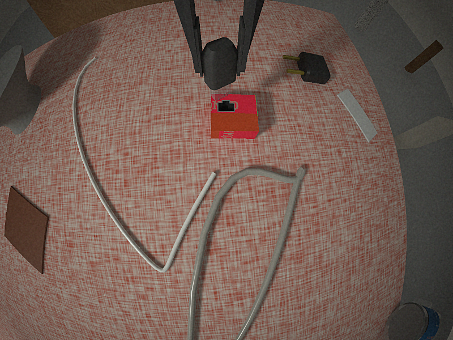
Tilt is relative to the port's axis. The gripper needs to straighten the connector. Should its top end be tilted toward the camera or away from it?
toward

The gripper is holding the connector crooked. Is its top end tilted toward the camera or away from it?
away

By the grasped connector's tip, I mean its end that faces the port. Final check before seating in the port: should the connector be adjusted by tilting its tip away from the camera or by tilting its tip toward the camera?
It should be adjusted by tilting its tip 3.7° away from the camera.

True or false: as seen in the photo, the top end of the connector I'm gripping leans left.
True

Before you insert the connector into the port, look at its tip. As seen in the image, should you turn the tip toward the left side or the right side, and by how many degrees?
The left side, 3.2 degrees

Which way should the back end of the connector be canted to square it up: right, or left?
It should be canted right.

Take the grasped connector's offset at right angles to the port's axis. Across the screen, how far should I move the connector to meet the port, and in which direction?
4.9 mm to the right

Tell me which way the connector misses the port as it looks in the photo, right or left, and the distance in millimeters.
Left, 4.9 millimeters

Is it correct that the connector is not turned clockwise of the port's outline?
Yes
